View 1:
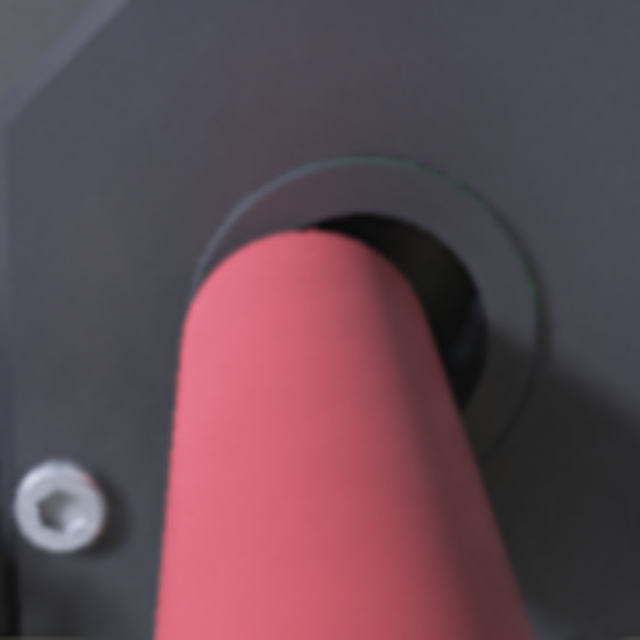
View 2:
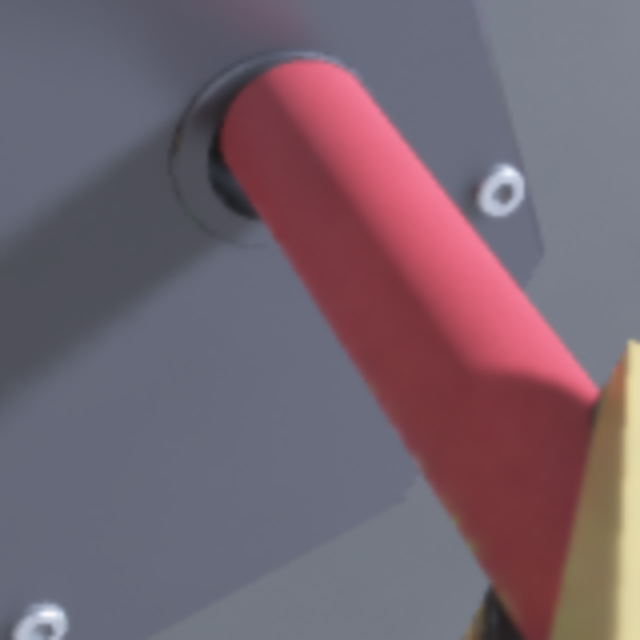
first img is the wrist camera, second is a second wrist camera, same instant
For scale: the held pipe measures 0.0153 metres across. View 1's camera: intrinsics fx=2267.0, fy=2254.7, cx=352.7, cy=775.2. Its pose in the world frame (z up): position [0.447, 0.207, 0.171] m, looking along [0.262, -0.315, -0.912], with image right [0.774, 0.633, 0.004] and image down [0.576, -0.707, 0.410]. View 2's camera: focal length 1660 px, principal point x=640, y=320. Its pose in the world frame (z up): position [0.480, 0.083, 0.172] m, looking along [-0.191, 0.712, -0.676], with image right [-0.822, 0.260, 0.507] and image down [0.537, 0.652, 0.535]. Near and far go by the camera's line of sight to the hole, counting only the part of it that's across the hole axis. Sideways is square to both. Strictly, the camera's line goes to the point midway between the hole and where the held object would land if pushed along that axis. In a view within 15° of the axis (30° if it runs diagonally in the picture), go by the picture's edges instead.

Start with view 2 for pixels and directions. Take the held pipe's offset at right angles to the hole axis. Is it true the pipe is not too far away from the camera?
Yes
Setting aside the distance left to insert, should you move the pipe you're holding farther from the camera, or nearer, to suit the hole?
Farther
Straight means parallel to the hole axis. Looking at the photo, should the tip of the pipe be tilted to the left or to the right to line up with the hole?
To the left.
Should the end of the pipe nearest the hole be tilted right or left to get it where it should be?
left
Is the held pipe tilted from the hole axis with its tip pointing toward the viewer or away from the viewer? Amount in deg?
toward, 1 degree
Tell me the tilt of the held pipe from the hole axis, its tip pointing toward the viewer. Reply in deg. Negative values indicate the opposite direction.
1
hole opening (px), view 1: x=363, y=339
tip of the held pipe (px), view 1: x=306, y=355
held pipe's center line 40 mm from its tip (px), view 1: x=331, y=565
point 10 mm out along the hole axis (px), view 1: x=364, y=379
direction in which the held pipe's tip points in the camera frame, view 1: [-0.05, -0.41, 0.91]
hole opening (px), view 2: x=282, y=154
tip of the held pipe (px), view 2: x=296, y=129
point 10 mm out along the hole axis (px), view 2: x=319, y=202
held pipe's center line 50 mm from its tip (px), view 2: x=514, y=440
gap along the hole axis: 2 mm
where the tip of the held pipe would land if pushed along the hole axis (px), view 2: x=291, y=122
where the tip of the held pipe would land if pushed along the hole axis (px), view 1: x=307, y=349
